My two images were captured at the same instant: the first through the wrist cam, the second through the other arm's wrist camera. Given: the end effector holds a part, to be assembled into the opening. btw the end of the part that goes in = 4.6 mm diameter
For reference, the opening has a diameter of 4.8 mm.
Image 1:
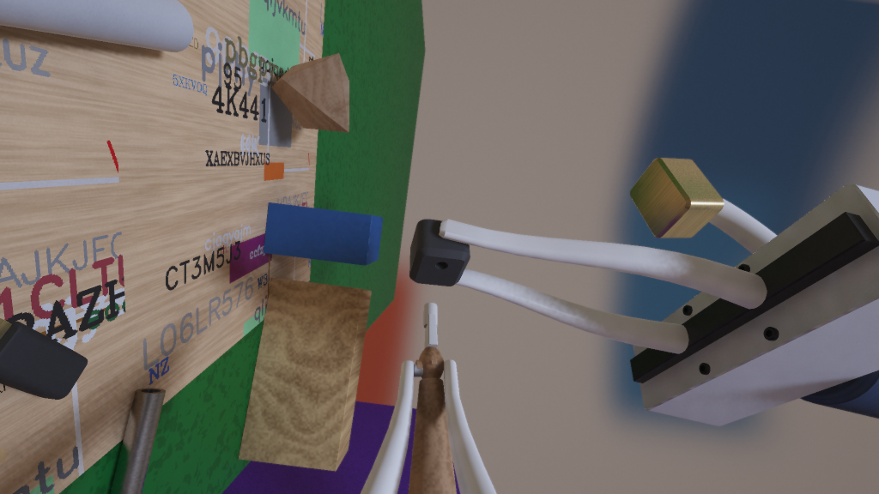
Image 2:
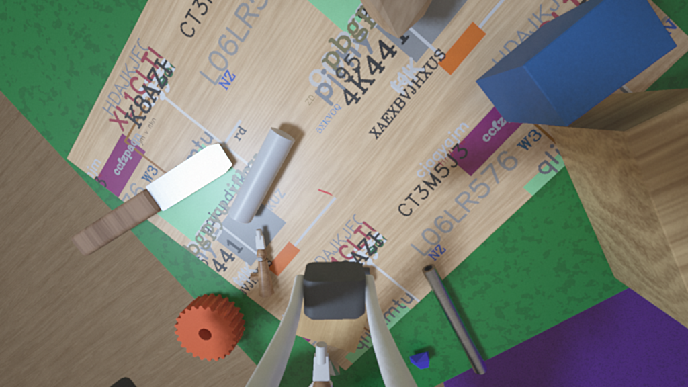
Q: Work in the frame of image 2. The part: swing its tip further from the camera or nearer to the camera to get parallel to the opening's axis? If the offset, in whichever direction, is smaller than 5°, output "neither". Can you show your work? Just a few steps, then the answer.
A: Tip at (321, 344)
10 mm back along its center line: (321, 366)
If it were straight, that would be at (321, 366)
The difference has a component of 0.0 px further from the camera
At about 1.6 px/mm, that's 0.0 / 1.6 = 0.0 mm
Its back end leans asin(0.0 / 10) = 0° that way
Final answer: neither
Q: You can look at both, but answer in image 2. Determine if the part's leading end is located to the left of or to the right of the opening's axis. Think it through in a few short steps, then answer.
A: Tip at (321, 344), opening at (323, 309)
Gap along the axis ≈ 18.2 mm
Pushed straight in, it lands at (321, 303)
Its miss has a component of 2.5 px to the left
Scale that way ≈ 2.47 px/mm
Offset = 2.5 / 2.47 = 1.0 mm
Final answer: left
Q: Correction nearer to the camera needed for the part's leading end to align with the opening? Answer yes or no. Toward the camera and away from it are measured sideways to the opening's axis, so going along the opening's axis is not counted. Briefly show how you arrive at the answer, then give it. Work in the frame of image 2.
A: Image 2: tip at (321, 344), opening at (323, 309)
Image 1: tip at (430, 305), opening at (441, 265)
Let g be the gap along the axis, d the offset away from image 2's camera, and s the offset to the right in image 2
s ≈ -1.0 mm
In image 2 it looks 13.9 mm out along the axis: 0.88 g - 0.47 d = 13.9
In image 1 it looks -4.3 mm across the axis (right is positive): -0.96 d - 0.28 s = -4.3
Solving: g = 18.3 mm, d = 4.8 mm
Final answer: yes
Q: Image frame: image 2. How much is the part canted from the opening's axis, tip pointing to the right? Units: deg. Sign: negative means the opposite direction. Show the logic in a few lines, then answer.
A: Tip at (321, 344)
10 mm back along its center line: (321, 366)
If it were straight, that would be at (321, 366)
The difference has a component of 0.0 px to the right
At about 2.36 px/mm, that's 0.0 / 2.36 = 0.0 mm
Its back end leans asin(0.0 / 10) = 0° that way
Final answer: 0
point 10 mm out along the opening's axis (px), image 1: (442, 288)
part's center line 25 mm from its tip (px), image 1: (431, 377)
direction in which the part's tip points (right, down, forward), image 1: [-0.02, -0.79, 0.61]
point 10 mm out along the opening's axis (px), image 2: (323, 332)
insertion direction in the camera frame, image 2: [0.00, -0.99, -0.13]
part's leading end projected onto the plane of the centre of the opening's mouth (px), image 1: (430, 262)
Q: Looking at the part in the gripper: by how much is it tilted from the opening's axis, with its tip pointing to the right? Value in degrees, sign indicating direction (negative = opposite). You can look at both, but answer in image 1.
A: 0
